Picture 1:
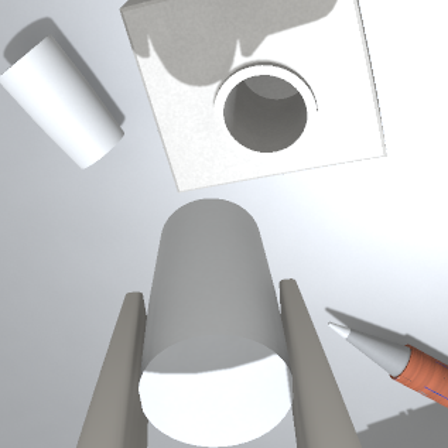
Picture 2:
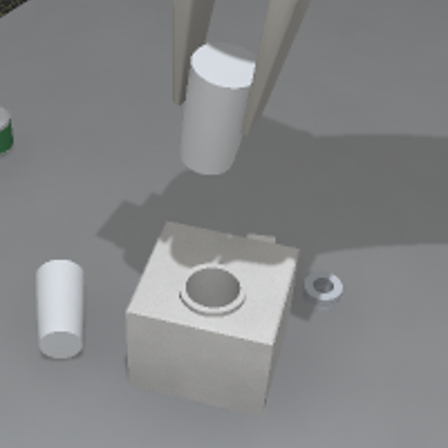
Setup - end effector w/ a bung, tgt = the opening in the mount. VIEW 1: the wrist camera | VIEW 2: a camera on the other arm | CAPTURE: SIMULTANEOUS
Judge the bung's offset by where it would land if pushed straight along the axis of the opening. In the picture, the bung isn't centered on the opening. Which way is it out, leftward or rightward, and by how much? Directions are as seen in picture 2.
Leftward, 5 mm
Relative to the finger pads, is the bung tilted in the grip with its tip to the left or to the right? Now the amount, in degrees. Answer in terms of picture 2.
0°
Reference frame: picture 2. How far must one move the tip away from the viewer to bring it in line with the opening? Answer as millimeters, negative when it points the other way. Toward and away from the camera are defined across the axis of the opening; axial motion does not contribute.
-2
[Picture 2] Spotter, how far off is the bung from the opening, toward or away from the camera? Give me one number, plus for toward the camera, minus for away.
-2 mm
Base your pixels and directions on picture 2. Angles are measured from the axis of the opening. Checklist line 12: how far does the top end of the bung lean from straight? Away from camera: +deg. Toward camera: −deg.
-6°
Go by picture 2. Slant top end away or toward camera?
away
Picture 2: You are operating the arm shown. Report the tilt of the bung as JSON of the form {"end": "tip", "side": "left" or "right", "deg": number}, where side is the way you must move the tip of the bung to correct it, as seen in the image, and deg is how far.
{"end": "tip", "side": "right", "deg": 7}
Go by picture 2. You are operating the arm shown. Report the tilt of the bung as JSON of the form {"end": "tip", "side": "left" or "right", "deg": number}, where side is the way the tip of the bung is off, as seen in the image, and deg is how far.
{"end": "tip", "side": "left", "deg": 7}
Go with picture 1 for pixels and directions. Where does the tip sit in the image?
(210, 241)
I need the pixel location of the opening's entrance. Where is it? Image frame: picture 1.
(265, 114)
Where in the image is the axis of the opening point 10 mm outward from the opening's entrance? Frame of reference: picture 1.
(261, 130)
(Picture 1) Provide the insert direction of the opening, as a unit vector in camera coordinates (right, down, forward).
[0.13, -0.56, 0.82]
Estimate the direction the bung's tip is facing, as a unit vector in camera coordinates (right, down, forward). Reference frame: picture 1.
[-0.03, -0.59, 0.81]
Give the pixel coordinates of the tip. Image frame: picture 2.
(206, 155)
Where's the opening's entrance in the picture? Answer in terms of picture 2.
(212, 287)
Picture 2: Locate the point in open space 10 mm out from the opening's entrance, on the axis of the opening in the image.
(214, 268)
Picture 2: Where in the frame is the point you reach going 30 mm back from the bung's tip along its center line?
(222, 84)
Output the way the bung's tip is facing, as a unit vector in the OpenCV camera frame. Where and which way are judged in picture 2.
[-0.14, 0.60, 0.79]
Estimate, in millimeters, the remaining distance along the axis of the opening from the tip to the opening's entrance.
59 mm
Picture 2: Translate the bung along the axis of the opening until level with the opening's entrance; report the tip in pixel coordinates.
(200, 283)
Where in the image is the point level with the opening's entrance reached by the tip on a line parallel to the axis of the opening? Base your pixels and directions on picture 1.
(244, 115)
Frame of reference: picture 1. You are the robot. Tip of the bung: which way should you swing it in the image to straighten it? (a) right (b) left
a
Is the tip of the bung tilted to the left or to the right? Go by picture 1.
The tip is tilted to the left.
